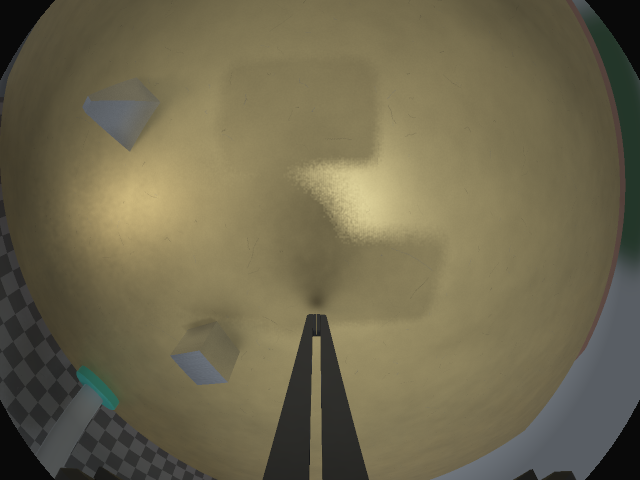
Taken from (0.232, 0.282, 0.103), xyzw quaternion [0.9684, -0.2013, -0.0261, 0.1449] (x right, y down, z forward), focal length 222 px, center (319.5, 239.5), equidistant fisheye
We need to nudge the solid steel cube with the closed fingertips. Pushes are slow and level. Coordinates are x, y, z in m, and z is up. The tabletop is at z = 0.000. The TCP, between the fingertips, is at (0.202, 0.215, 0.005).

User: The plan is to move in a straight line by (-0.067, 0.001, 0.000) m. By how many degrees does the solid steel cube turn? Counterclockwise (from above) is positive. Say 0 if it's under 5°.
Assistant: 0
